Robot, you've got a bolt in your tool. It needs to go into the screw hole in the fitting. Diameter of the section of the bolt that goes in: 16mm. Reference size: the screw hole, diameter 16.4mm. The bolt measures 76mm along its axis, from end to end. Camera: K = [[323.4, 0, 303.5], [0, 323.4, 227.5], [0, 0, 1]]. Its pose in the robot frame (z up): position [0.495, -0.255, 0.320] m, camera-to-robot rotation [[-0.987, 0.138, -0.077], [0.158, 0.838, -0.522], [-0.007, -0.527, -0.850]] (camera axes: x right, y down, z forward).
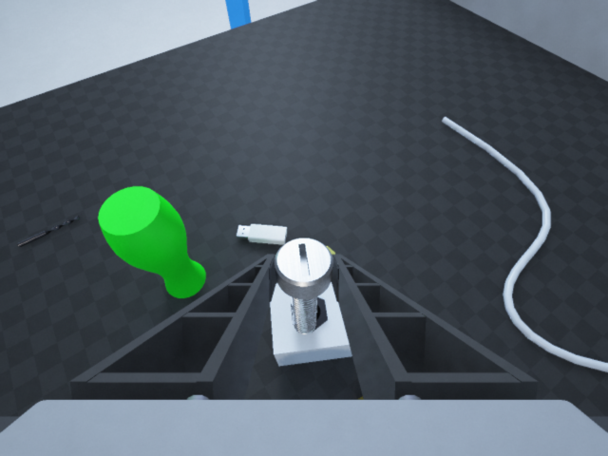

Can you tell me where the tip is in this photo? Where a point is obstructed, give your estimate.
(304, 324)
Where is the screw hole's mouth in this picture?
(309, 311)
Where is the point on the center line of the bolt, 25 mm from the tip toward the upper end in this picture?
(304, 306)
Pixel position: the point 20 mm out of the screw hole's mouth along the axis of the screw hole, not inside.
(309, 302)
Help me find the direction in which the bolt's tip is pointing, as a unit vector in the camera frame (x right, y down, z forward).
[0.01, 0.66, 0.75]
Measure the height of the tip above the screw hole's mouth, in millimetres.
1.4
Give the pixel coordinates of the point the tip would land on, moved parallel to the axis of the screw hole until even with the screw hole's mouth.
(304, 324)
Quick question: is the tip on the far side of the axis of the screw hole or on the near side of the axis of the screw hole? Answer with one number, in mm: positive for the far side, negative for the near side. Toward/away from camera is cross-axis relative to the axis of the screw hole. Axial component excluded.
-9.2
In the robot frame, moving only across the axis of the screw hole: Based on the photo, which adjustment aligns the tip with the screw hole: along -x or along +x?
-x
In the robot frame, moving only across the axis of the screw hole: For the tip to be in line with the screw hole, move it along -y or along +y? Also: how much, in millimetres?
8.6 mm -y
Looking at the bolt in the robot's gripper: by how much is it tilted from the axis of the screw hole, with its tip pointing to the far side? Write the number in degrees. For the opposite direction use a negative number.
-10
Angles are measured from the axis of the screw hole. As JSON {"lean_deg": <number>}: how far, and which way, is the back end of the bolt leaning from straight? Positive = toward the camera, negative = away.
{"lean_deg": -10}
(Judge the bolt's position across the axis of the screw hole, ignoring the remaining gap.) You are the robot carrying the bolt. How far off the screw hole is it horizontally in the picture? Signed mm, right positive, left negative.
-3.1 mm
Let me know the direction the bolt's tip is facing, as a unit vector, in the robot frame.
[0.03, 0.16, -0.99]
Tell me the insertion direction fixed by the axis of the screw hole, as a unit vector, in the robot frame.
[0.00, 0.00, -1.00]
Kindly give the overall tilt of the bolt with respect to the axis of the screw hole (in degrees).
10
